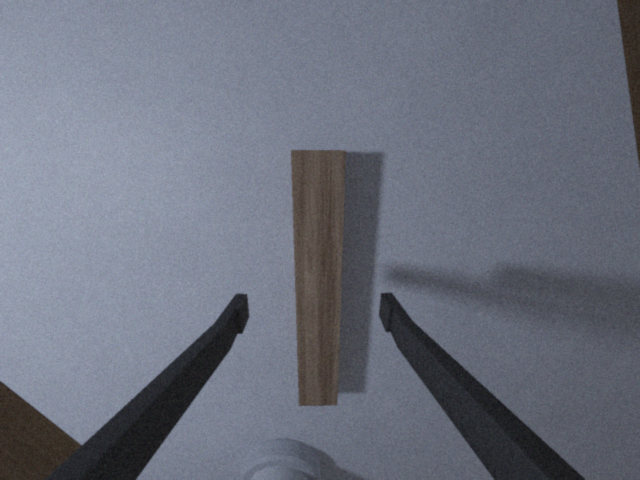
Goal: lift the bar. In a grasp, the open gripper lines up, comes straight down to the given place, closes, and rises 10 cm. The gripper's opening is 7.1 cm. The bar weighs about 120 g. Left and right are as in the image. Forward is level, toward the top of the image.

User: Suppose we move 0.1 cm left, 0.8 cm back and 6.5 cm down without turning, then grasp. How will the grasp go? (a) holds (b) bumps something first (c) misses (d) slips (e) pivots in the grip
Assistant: a

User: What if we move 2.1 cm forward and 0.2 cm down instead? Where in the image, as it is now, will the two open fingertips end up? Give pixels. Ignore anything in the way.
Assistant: (246, 268) and (381, 267)

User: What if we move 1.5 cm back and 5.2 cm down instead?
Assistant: (267, 283) and (360, 283)
